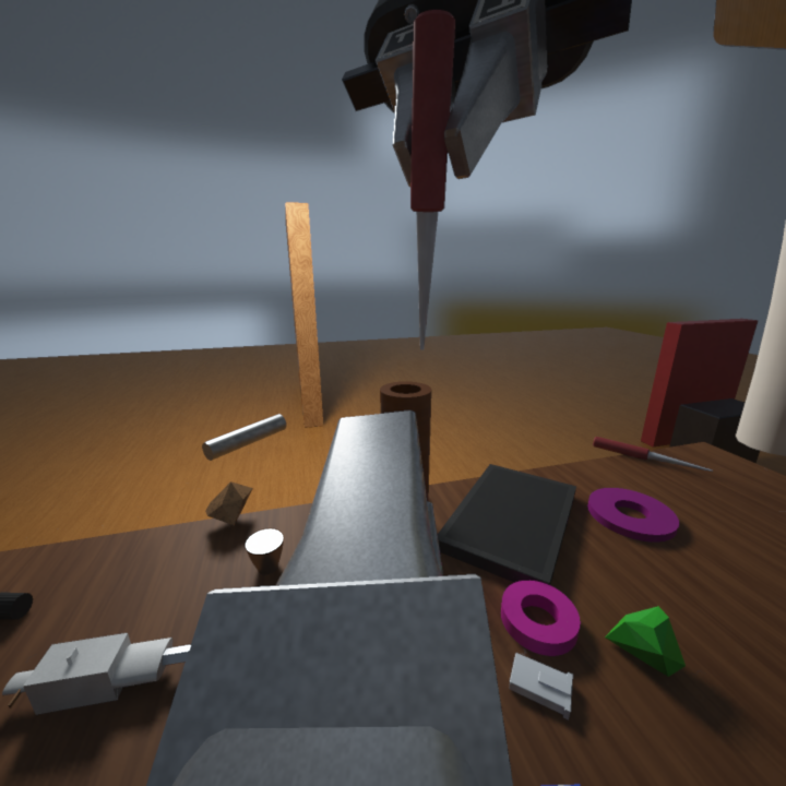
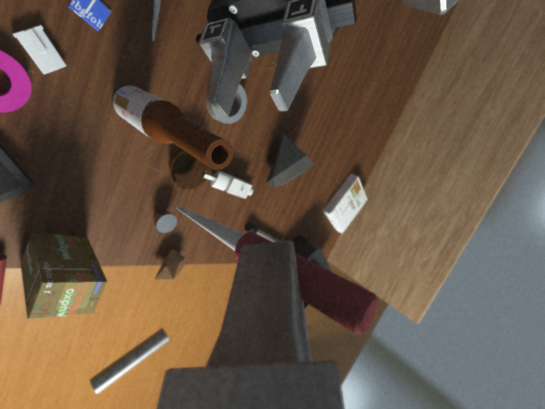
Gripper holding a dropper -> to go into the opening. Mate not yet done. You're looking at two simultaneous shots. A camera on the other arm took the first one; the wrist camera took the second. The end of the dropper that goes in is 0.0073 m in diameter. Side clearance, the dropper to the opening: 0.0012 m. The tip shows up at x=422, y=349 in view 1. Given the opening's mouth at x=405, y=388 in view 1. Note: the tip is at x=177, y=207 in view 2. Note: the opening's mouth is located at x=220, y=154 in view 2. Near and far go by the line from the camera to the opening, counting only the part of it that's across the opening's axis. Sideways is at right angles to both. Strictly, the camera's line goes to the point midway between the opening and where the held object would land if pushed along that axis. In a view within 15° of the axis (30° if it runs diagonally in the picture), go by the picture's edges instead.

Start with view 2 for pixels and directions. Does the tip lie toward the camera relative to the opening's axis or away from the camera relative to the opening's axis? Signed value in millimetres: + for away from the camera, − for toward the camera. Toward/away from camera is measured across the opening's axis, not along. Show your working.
View 2: tip at x=177, y=207, opening at x=220, y=154
View 1: tip at x=422, y=349, opening at x=405, y=388
Let g be the gap along the axis, d the offset away from view 2's camera, and s the offset downward in view 2
s ≈ 32.3 mm
In view 2 it looks -5.3 mm out along the axis: 0.59 g + 0.79 d - 0.15 s = -5.3
In view 1 it looks 15.2 mm out along the axis: 0.95 g + 0.01 d + 0.3 s = 15.2
Solving: g = 5.9 mm, d = -4.9 mm
Answer: -4.9

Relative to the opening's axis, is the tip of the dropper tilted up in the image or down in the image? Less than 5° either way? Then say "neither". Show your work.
Tip at x=177, y=207
50 mm back along its center line: x=249, y=248
If it were straight, that would be at x=238, y=267
The difference has a component of 22.4 px up in the image
At about 2.89 px/mm, that's 22.4 / 2.89 = 7.8 mm
Its tail end leans asin(7.8 / 50) = 9° that way, so its tip points down in the image
Answer: down
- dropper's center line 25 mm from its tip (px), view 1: x=424, y=282
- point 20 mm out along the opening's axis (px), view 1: x=406, y=323
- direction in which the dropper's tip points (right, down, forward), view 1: [0.00, 0.89, 0.46]
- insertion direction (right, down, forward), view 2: [-0.65, -0.42, 0.64]
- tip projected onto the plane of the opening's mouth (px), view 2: x=172, y=202
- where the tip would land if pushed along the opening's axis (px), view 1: x=421, y=363

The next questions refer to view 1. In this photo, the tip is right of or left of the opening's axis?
right

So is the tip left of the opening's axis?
no
